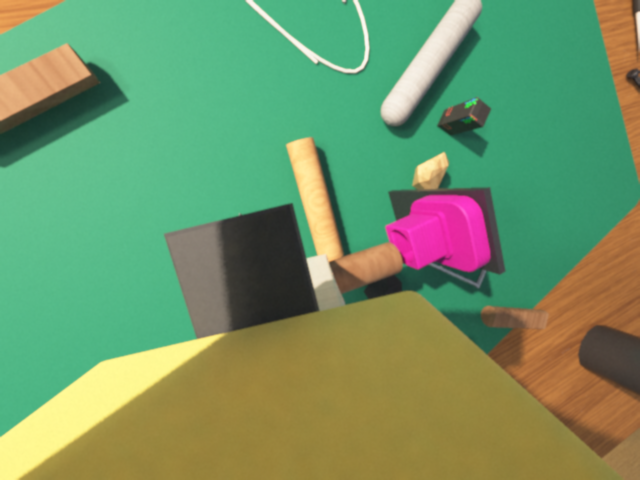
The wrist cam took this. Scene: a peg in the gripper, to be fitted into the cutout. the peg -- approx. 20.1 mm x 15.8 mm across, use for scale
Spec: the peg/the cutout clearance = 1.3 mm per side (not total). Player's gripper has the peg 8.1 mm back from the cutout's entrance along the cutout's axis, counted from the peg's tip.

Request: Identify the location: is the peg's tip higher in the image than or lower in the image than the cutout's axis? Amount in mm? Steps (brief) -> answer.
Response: Tip at (392, 257), cutout at (401, 246)
Gap along the axis ≈ 8.1 mm
Pushed straight in, it lands at (402, 252)
Its miss has a component of 6.0 px down in the image
Scale that way ≈ 1.6 px/mm
Offset = 6.0 / 1.6 = 3.8 mm
Answer: Lower, 3.8 mm
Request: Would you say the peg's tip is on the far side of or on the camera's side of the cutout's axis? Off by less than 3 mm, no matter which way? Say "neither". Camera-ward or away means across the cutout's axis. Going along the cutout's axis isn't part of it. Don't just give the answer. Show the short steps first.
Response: Tip at (392, 257), cutout at (401, 246)
Gap along the axis ≈ 8.1 mm
Pushed straight in, it lands at (402, 252)
Its miss has a component of 1.2 px away from the camera
Scale that way ≈ 0.75 px/mm
Offset = 1.2 / 0.75 = 1.6 mm
Answer: neither
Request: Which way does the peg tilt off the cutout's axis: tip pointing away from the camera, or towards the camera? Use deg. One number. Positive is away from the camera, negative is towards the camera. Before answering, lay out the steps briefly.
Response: Tip at (392, 257)
30 mm back along its center line: (350, 272)
If it were straight, that would be at (350, 277)
The difference has a component of 1.6 px towards the camera
At about 0.47 px/mm, that's 1.6 / 0.47 = 3.4 mm
Its rear end leans asin(3.4 / 30) = 7° that way, so its tip points away from the camera
Answer: +7
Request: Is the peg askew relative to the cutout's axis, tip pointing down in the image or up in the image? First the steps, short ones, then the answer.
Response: Tip at (392, 257)
30 mm back along its center line: (350, 272)
If it were straight, that would be at (350, 277)
The difference has a component of 5.0 px up in the image
At about 1.69 px/mm, that's 5.0 / 1.69 = 3.0 mm
Its rear end leans asin(3.0 / 30) = 6° that way, so its tip points down in the image
Answer: Down
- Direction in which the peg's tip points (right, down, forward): [0.91, -0.26, 0.33]
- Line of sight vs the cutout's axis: 62 degrees
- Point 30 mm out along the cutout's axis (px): (360, 266)
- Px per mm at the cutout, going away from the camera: 0.8
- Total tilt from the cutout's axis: 9 degrees
